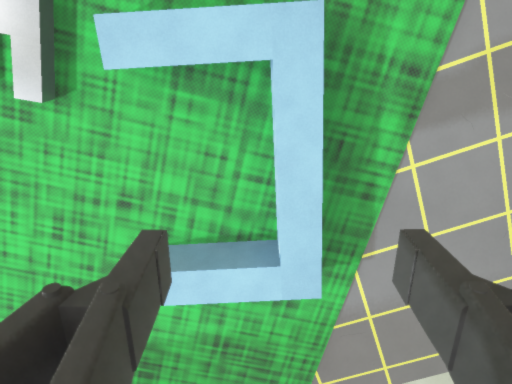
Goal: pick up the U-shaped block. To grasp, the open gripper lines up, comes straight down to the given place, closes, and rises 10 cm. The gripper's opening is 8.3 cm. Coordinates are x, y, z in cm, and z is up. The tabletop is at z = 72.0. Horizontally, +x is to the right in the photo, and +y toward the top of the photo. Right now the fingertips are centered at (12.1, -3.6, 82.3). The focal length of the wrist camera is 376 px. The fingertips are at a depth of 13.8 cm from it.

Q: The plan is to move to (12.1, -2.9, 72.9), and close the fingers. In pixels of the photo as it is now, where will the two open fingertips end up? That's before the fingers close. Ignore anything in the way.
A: (203, 163) and (343, 163)

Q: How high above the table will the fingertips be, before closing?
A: 0.9 cm

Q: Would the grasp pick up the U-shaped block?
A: Yes.

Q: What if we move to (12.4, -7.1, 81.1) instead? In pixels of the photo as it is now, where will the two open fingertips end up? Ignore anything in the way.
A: (190, 312) and (382, 312)

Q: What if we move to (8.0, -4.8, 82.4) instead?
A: (63, 286) and (283, 286)
